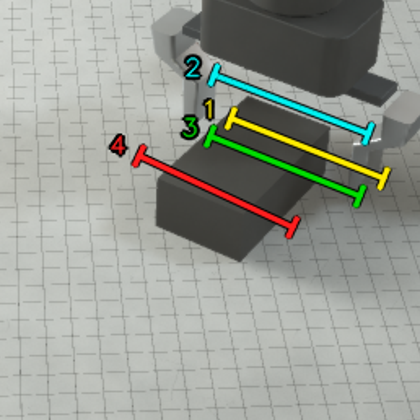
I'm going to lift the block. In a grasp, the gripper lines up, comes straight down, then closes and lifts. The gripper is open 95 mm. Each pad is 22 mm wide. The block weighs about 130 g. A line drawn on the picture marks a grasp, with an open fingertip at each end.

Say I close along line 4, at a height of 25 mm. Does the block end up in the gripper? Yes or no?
Yes
